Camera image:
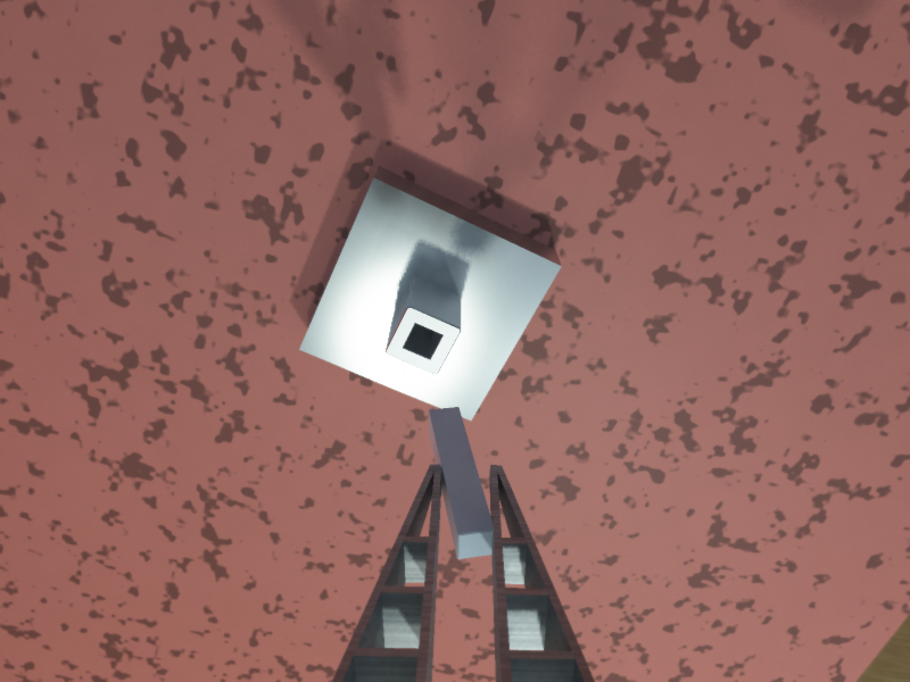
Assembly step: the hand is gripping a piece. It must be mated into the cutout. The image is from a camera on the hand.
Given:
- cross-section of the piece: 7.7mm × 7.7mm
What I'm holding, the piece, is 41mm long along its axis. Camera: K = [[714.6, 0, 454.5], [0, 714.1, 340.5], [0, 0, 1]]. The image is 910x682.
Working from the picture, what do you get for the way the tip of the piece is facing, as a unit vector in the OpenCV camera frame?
[-0.18, -0.54, 0.82]
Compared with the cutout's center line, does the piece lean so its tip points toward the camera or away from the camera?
Toward
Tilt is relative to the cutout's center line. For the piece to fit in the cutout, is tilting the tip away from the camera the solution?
Yes
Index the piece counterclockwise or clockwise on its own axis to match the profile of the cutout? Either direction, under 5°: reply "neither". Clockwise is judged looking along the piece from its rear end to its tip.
Clockwise
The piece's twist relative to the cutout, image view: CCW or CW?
CCW
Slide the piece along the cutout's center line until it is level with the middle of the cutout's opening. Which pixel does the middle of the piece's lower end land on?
(446, 359)
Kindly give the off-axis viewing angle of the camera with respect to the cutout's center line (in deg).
26.7°
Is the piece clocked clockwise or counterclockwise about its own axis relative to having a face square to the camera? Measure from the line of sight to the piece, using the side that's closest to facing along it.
Clockwise
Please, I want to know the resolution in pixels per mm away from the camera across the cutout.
3.1
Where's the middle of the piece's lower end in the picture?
(443, 419)
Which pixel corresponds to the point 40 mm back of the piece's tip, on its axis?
(474, 541)
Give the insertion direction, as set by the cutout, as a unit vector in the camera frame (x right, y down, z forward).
[0.01, -0.45, 0.89]
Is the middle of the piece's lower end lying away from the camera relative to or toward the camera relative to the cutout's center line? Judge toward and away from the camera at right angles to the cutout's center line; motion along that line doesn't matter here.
Away
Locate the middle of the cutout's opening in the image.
(422, 341)
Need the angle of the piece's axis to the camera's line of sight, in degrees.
40.6°
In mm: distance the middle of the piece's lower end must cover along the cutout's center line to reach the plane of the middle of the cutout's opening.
32.2 mm
